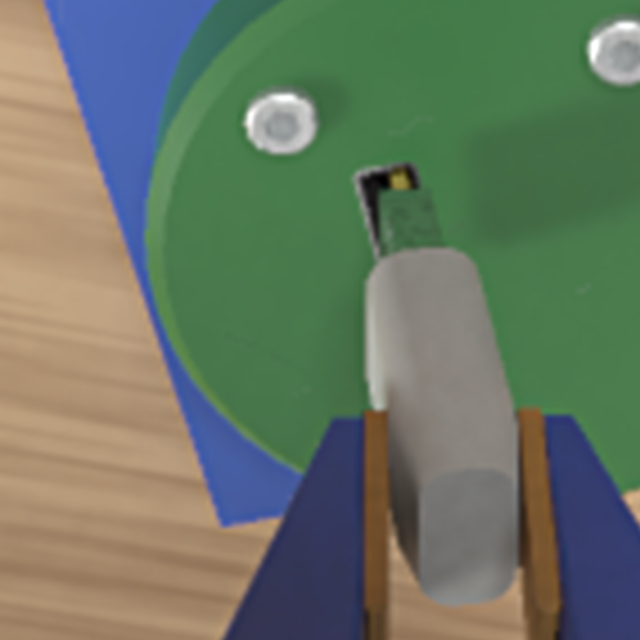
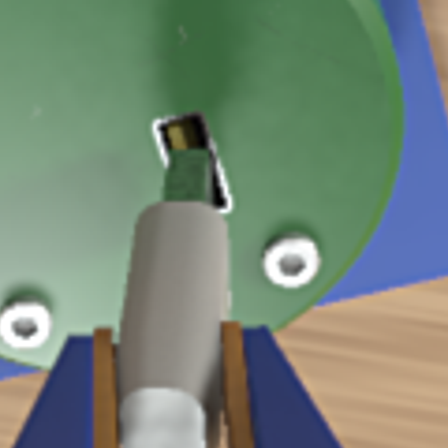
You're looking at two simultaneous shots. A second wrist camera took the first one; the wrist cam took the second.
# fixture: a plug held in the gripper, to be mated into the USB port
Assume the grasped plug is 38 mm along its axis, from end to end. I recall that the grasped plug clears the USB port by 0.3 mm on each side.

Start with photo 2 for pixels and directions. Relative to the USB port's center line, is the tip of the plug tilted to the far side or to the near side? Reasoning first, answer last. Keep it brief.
If it were straight, the plug would be seen about 33° from end-on
It's seen about 35° from end-on
Its tail end leans 35 - 33 = 2° to the far side, so its tip points to the near side
=> Near side

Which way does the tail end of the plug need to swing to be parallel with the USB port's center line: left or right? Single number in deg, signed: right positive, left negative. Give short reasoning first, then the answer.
Tip at (191, 194)
30 mm back along its center line: (170, 380)
If it were straight, that would be at (202, 370)
The difference has a component of 32.4 px left
At about 10.62 px/mm, that's 32.4 / 10.62 = 3.1 mm
Its tail end leans asin(3.1 / 30) = 6° that way, so its tip points right
=> 6

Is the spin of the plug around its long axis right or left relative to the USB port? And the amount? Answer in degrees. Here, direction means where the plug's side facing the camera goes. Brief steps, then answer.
Across its tip, its midline runs from (170, 194) to (211, 195)
Matched to the USB port, that would run from (171, 198) to (210, 191)
So it's rolled about 13° right
=> 13° right

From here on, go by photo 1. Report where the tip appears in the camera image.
(405, 244)

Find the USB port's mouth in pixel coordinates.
(400, 225)

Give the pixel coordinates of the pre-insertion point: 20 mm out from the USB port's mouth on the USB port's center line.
(404, 366)

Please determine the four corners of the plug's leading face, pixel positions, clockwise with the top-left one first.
(380, 189), (430, 185), (430, 298), (381, 302)

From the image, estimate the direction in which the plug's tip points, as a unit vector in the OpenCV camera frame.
[-0.11, -0.36, 0.93]

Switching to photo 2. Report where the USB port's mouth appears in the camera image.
(192, 166)

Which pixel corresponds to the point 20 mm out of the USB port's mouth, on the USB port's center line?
(199, 272)

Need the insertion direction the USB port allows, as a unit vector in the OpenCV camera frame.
[0.00, -0.33, 0.94]

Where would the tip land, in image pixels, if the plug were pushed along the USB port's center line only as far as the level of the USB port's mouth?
(189, 173)

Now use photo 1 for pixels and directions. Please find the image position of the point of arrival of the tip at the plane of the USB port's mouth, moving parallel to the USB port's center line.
(404, 216)

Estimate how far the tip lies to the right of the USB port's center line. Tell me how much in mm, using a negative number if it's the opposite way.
0.4

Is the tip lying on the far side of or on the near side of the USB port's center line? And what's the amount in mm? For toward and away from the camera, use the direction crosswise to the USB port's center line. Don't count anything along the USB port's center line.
0.9 mm to the near side
